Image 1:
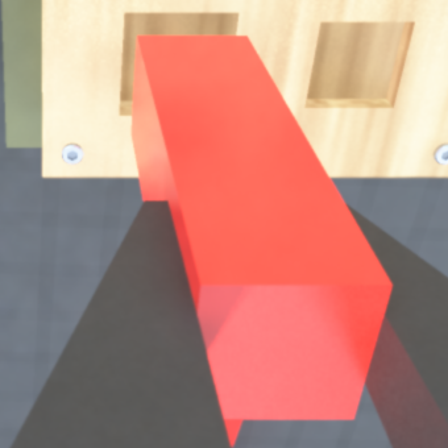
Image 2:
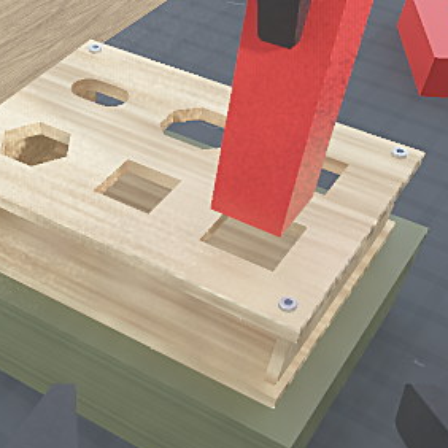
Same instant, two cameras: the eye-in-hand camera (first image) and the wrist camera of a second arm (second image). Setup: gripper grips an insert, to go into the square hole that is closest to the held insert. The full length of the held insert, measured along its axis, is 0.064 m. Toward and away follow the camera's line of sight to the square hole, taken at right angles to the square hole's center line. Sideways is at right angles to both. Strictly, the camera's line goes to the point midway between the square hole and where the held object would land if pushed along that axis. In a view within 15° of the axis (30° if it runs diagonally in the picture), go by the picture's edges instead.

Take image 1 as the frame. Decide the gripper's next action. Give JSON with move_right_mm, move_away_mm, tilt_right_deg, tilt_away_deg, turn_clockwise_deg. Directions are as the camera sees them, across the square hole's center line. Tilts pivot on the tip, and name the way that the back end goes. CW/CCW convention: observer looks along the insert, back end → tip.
{"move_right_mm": -0.5, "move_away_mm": -0.1, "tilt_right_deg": 0, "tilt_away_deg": 0, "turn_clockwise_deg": 0}
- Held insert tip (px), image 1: (187, 86)
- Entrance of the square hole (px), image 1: (176, 66)
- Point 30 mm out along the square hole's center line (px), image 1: (205, 148)
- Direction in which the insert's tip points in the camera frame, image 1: [0.00, -0.54, 0.84]
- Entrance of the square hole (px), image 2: (253, 233)
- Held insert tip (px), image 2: (261, 203)
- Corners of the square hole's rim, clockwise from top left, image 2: (236, 198), (307, 227), (272, 271), (198, 240)
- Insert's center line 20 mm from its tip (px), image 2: (280, 125)
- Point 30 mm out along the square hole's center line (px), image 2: (281, 121)
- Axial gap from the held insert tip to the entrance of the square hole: 8.7 mm
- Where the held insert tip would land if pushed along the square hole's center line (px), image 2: (254, 232)
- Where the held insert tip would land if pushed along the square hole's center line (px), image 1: (179, 65)
